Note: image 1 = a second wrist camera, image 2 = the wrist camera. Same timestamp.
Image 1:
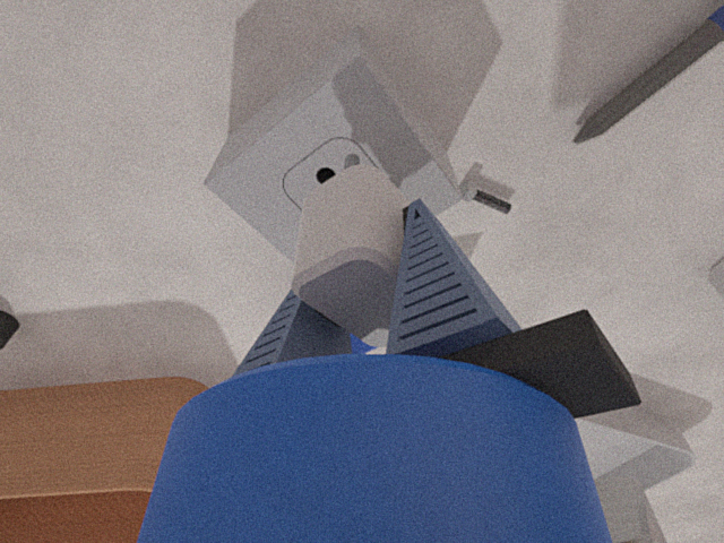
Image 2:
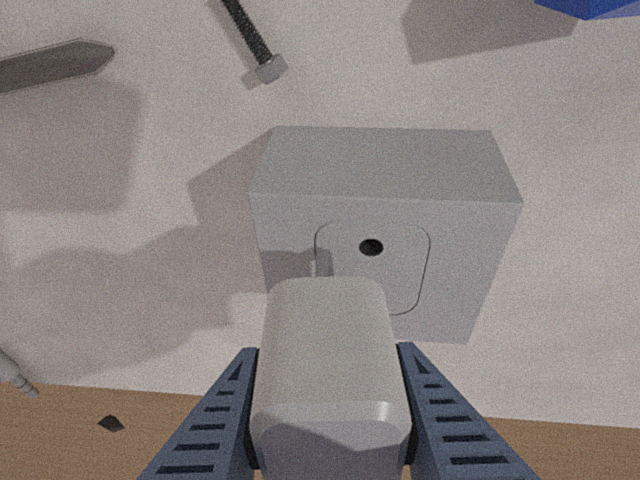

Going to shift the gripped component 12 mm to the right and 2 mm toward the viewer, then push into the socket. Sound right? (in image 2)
No. Swing the gripped component's back end 7° to the left and 7° away from the viewer, pivoting on its tip. Then make that move, and guide it straight in.
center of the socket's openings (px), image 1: (344, 197)
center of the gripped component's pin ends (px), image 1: (371, 179)
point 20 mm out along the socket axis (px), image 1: (343, 232)
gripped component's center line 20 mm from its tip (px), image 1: (371, 224)
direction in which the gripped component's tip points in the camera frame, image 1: [0.02, -0.77, 0.64]
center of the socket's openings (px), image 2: (369, 272)
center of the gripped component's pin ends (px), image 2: (325, 281)
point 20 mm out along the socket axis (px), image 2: (367, 334)
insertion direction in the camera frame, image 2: [0.11, -0.67, 0.73]
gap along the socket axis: 3 mm
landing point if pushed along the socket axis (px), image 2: (326, 273)
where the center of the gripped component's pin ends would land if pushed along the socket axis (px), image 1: (371, 174)
